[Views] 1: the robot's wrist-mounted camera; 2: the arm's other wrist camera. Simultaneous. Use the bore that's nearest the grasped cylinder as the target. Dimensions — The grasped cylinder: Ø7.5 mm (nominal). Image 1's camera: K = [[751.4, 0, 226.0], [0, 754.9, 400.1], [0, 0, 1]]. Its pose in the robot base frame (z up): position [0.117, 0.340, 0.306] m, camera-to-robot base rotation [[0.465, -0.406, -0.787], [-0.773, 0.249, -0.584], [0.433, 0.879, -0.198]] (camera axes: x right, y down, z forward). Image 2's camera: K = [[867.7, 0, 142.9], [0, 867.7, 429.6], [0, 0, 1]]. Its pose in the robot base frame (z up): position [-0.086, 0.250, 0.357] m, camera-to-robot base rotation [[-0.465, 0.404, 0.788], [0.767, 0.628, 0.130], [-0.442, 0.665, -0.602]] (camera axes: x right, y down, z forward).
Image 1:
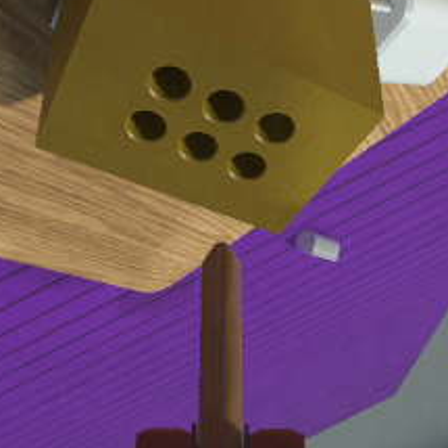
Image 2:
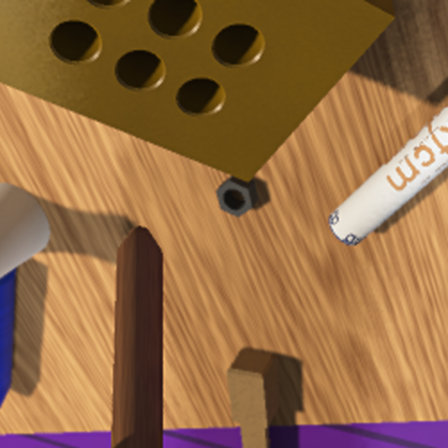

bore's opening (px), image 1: [223, 107]
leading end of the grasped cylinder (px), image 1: [221, 247]
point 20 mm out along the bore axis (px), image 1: [223, 176]
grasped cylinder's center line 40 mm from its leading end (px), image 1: [220, 433]
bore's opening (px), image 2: [140, 71]
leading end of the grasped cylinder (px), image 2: [139, 232]
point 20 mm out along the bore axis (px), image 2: [139, 151]
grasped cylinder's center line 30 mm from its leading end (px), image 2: [137, 391]
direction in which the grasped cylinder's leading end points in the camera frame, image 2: [0.01, -0.89, 0.46]
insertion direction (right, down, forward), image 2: [0.01, -0.89, 0.46]
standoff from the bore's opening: 38 mm
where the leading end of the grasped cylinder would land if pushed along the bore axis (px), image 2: [141, 70]
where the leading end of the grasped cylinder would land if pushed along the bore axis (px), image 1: [222, 108]

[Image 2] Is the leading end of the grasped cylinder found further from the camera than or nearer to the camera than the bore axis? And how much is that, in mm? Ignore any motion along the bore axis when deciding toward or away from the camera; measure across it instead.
0 mm

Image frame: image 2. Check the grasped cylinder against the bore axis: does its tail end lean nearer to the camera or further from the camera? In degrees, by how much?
0°

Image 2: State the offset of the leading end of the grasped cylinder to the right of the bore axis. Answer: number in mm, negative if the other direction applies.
0
